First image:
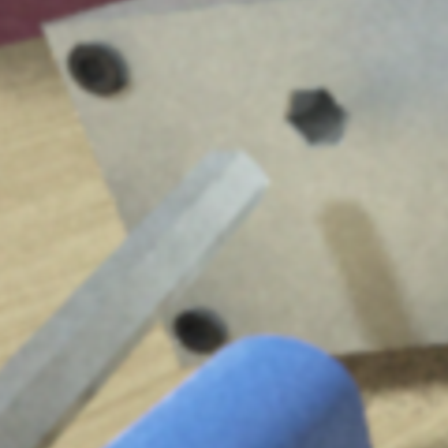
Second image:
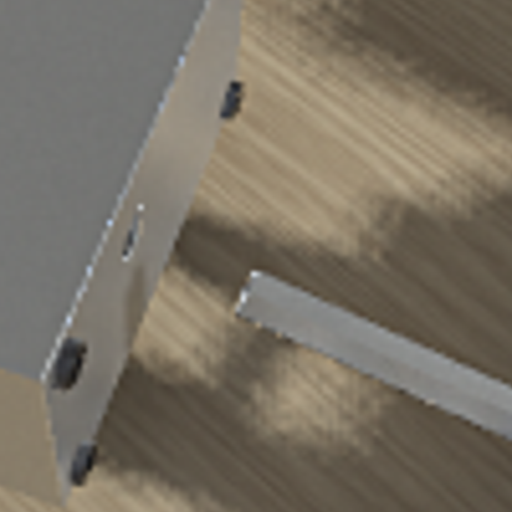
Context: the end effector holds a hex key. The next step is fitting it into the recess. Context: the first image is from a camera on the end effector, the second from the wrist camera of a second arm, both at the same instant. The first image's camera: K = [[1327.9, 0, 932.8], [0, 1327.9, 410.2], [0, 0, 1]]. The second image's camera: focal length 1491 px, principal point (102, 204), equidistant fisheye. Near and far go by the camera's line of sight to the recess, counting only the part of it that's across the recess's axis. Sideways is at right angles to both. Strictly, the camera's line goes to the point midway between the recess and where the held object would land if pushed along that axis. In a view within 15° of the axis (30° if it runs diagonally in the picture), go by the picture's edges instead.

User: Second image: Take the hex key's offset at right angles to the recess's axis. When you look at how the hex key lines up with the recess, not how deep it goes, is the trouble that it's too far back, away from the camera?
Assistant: Yes
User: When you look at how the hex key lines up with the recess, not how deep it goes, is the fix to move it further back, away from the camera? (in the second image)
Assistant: No
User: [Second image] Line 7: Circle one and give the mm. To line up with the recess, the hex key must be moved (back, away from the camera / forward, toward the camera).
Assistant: Forward, toward the camera, 0.9 mm
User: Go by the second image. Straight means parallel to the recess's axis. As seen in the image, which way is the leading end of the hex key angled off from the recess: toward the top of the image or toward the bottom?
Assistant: top
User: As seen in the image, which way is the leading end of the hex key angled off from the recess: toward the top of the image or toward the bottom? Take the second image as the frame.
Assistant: top
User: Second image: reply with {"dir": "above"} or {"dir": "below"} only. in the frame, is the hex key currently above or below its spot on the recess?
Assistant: {"dir": "below"}
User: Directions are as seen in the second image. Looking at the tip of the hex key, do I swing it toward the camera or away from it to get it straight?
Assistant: Away
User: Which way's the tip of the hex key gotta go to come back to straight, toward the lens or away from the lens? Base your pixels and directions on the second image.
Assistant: Away
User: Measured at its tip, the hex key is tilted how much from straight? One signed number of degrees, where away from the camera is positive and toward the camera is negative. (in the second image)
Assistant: -10.4°
